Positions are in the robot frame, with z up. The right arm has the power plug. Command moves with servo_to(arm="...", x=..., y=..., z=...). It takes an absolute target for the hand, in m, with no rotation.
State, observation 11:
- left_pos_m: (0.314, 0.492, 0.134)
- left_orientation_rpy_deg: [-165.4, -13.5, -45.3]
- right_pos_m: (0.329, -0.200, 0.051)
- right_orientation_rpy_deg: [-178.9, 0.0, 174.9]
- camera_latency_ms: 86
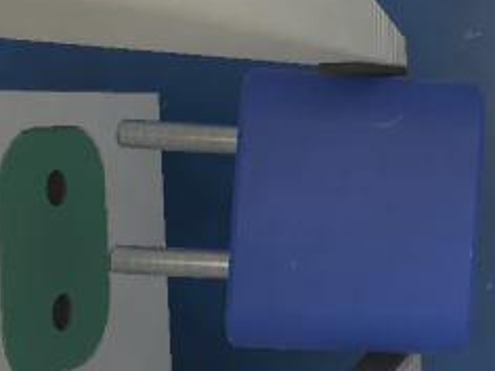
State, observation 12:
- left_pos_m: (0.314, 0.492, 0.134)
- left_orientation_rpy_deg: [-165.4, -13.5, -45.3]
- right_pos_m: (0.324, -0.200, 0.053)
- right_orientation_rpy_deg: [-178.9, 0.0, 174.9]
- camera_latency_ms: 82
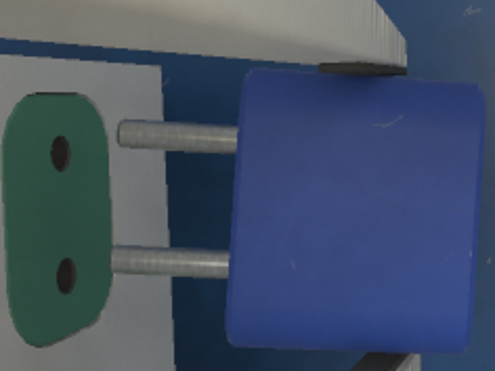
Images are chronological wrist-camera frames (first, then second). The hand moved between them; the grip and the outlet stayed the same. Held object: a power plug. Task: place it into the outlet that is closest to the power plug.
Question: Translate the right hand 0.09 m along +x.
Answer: servo_to(arm="right", x=0.414, y=-0.200, z=0.053)
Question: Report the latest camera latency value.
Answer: 82 ms
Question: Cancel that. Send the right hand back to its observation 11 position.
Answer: servo_to(arm="right", x=0.329, y=-0.200, z=0.051)
